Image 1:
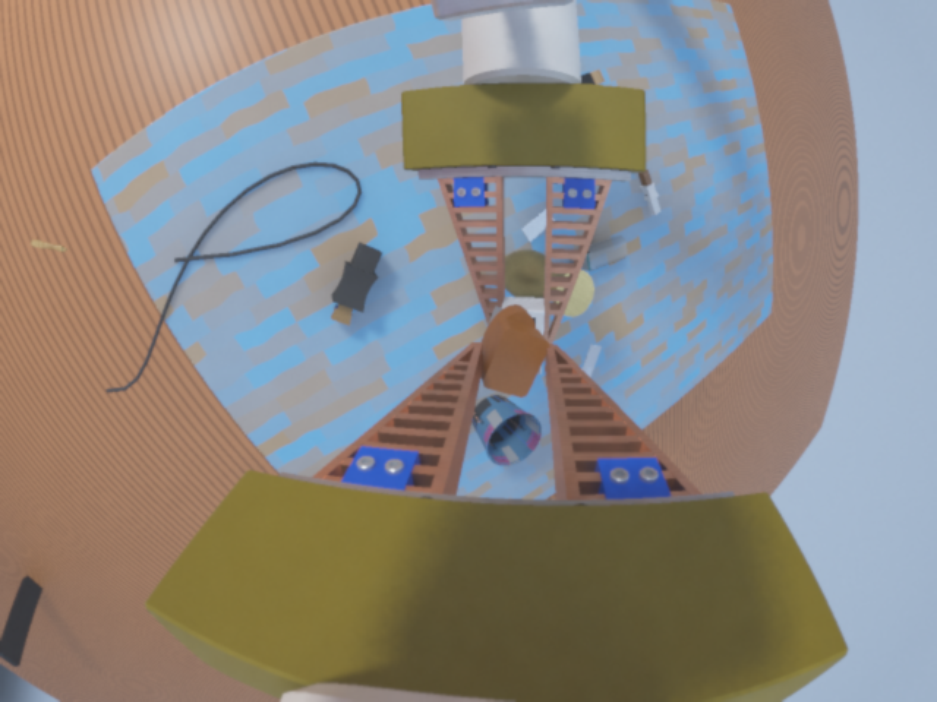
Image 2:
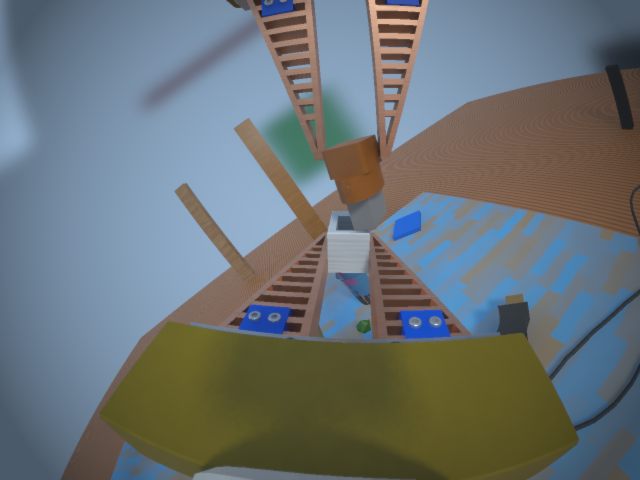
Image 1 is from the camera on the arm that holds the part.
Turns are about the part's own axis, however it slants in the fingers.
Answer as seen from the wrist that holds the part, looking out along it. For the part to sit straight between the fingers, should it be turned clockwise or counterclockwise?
Counterclockwise

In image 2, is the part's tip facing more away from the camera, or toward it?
Away

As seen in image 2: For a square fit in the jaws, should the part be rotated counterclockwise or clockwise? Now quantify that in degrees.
21.9° counterclockwise

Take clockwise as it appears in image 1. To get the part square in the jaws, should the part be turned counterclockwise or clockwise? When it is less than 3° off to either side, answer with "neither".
Counterclockwise

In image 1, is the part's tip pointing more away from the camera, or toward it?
Away
